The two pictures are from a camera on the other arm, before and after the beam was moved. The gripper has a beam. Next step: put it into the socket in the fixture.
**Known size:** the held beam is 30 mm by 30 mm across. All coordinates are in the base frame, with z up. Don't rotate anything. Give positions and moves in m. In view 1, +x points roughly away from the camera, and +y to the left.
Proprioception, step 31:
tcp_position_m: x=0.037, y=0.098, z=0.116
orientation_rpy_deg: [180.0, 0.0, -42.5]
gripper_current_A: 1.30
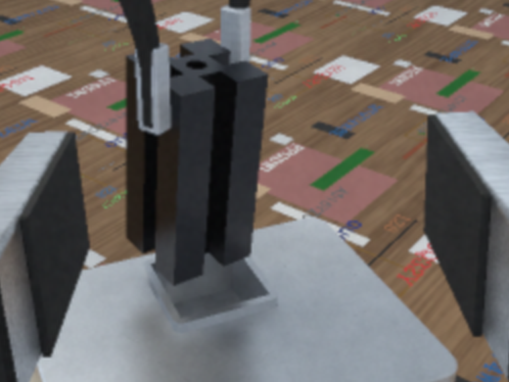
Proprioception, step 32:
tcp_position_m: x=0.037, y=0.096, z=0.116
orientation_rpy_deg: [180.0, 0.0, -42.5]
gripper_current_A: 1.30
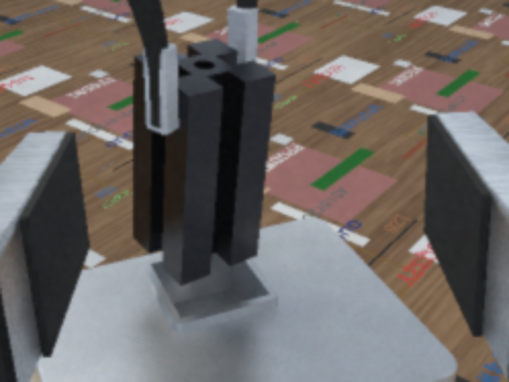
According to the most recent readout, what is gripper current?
1.30 A
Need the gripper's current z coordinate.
0.116 m
